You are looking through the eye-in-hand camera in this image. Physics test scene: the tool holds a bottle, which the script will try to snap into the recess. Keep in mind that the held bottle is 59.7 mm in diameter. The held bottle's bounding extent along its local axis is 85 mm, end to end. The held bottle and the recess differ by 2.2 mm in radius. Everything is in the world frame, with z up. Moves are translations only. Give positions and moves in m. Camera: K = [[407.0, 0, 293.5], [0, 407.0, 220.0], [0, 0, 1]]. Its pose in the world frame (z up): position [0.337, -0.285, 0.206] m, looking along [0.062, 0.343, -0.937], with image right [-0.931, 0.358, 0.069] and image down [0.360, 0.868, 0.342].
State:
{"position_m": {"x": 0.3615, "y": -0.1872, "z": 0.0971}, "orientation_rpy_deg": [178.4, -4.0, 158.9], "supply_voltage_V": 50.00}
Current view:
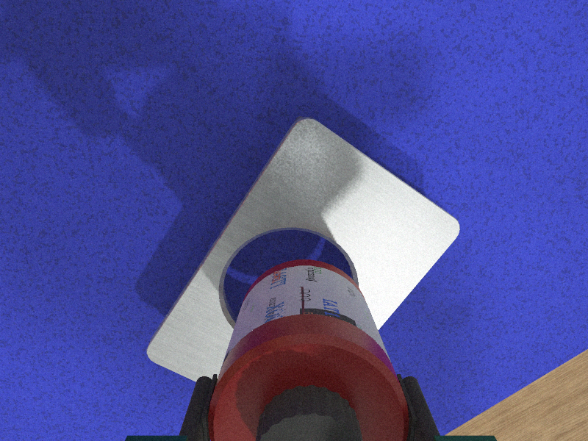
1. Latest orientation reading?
[178.4, -4.0, 158.9]

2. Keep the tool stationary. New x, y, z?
{"x": 0.3615, "y": -0.1872, "z": 0.0971}

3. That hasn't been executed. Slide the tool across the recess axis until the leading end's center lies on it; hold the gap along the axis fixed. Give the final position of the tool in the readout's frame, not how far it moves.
{"x": 0.3645, "y": -0.1969, "z": 0.0971}
